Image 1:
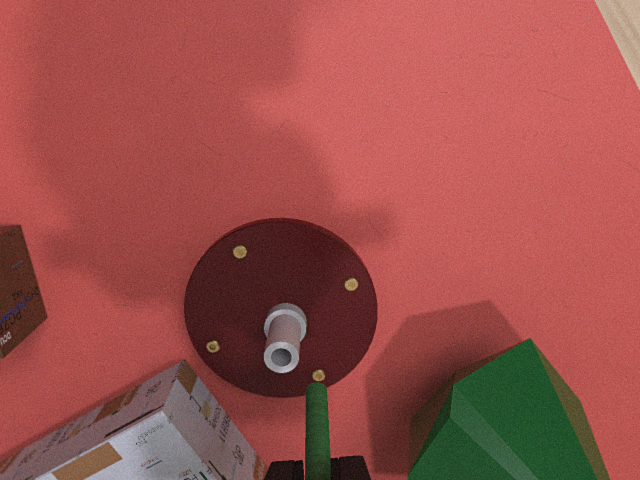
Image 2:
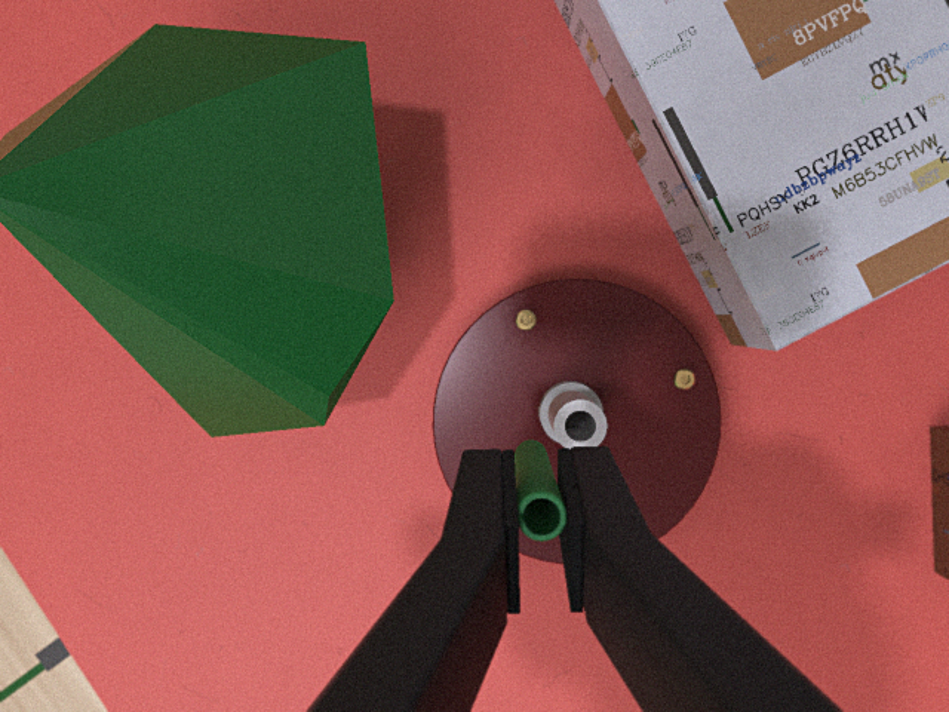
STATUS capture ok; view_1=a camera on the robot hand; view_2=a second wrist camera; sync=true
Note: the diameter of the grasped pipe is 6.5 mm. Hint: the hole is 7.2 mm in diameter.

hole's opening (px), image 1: (281, 357)
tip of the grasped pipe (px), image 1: (316, 391)
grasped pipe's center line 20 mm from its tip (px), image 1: (317, 436)
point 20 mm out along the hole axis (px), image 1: (277, 390)
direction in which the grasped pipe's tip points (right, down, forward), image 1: [-0.02, -0.33, 0.94]
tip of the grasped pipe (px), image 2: (530, 456)
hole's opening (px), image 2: (580, 426)
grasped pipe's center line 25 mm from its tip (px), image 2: (534, 477)
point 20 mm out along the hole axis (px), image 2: (590, 439)
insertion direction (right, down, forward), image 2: [0.03, -0.05, 1.00]
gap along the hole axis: 25.4 mm
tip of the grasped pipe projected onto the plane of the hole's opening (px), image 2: (526, 436)
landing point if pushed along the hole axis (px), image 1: (316, 349)

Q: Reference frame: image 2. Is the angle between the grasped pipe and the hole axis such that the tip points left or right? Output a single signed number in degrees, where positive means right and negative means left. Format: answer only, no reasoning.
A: 1

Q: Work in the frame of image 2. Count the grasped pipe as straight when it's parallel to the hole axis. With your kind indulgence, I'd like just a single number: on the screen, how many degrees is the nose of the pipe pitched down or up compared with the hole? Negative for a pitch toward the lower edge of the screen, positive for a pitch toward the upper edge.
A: -2°

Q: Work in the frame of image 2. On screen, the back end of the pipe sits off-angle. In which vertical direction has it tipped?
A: Up

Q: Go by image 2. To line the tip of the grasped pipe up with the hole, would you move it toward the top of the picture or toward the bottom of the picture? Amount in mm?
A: 2.4 mm up

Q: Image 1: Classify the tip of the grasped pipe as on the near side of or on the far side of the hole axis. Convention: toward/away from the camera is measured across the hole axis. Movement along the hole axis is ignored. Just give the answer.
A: near side

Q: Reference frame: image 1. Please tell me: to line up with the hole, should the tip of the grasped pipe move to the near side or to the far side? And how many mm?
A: 4.0 mm to the far side
